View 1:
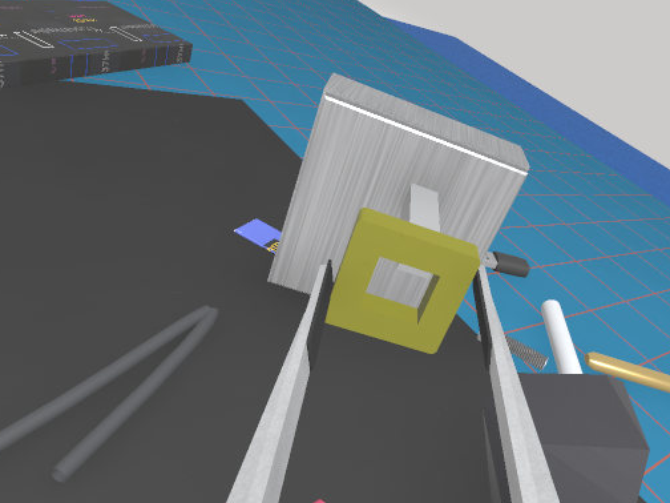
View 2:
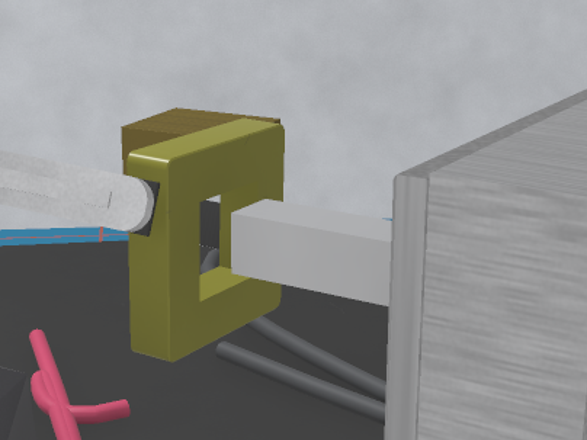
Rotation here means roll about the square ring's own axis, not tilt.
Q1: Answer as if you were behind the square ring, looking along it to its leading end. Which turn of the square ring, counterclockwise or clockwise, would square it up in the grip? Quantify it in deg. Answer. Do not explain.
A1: 21 deg counterclockwise
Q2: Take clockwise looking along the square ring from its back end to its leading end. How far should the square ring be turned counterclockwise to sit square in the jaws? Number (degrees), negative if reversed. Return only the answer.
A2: 21
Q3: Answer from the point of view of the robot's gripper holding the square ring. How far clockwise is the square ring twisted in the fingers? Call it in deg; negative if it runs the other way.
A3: 21
